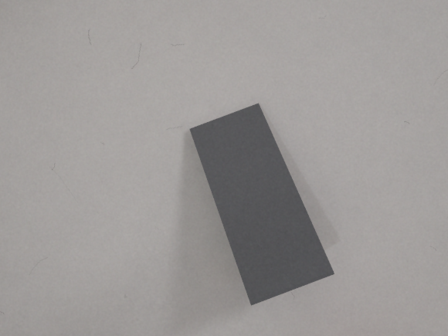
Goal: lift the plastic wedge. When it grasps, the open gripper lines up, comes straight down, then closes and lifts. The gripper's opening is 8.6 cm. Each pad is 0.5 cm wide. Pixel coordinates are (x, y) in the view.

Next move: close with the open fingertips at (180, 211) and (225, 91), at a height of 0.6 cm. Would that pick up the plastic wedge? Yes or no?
No
